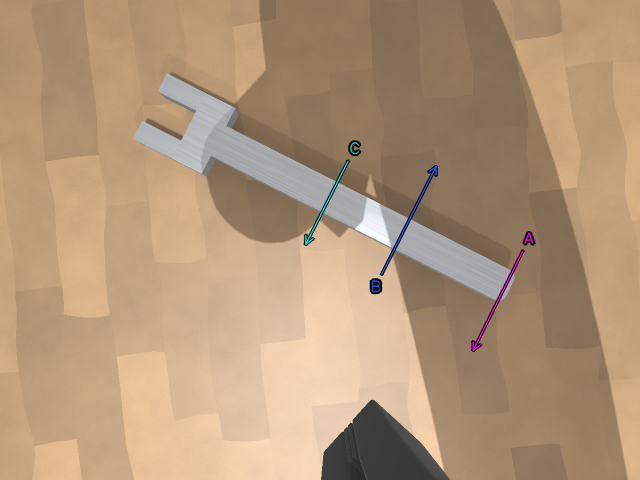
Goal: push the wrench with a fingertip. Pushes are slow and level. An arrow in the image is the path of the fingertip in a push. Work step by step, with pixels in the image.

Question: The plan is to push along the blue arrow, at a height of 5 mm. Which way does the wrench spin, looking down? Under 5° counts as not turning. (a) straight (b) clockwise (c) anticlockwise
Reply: Center of mass: [312, 189]
Path: [381, 274] to [436, 166]
Looking along the push, its line passes 69 mm right of the center of mass.
Pushing on the right turns it counterclockwise.
Answer: c
